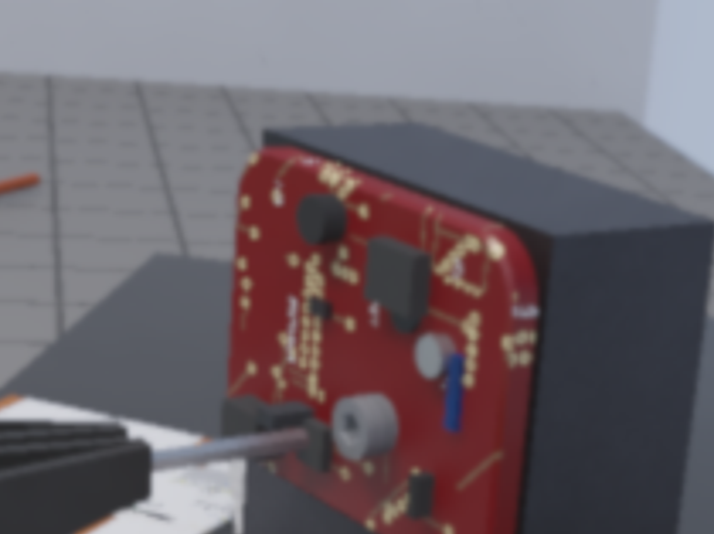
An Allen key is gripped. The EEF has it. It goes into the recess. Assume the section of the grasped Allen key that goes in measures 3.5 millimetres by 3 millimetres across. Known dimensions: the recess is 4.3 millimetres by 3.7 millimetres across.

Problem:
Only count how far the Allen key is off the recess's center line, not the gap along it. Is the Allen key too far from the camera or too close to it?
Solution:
Too far from the camera, by 4.2 mm.
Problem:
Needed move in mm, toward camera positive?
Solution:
4.2 mm
